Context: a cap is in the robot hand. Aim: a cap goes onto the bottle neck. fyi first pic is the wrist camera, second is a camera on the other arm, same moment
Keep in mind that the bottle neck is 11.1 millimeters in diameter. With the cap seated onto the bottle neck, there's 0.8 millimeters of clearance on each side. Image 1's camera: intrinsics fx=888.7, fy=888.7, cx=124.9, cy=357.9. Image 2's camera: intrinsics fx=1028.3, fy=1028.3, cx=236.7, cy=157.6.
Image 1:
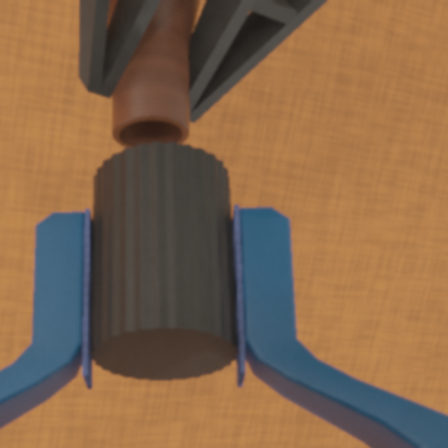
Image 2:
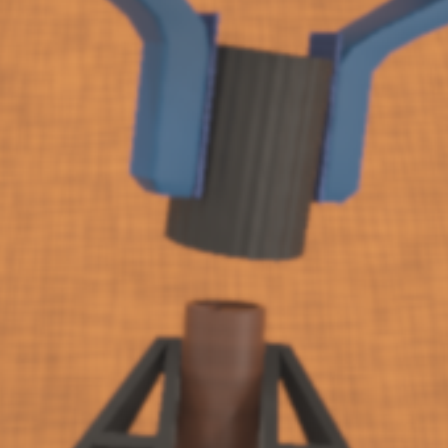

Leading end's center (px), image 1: (161, 181)
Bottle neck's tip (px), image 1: (150, 135)
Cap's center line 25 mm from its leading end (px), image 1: (164, 352)
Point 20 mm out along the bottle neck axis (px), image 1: (152, 270)
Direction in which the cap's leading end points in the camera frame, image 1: [0.00, -0.93, 0.36]
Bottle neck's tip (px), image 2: (225, 304)
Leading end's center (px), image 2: (233, 243)
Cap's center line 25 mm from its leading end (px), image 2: (261, 53)
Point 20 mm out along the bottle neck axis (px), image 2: (234, 155)
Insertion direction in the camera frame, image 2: [-0.06, 1.00, -0.02]
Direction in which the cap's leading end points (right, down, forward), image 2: [-0.14, 0.98, 0.11]
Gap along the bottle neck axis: 8.4 mm
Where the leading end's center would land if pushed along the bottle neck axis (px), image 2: (229, 307)
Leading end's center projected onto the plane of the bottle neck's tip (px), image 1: (160, 124)
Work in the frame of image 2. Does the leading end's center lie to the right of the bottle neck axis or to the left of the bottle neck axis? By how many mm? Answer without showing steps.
Right, 0.6 mm
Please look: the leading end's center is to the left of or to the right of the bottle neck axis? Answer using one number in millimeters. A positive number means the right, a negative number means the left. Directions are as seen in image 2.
0.6
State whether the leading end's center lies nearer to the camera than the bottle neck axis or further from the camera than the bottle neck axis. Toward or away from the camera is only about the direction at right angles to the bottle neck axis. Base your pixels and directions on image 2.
Nearer
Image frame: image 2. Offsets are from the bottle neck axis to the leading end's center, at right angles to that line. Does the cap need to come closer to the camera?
No.
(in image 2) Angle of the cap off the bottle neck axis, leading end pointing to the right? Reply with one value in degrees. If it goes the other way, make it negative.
-5
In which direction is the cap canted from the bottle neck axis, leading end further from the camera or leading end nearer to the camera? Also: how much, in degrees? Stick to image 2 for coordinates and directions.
Further, 8°
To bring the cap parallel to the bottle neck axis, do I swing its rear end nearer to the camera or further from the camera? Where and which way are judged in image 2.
Further
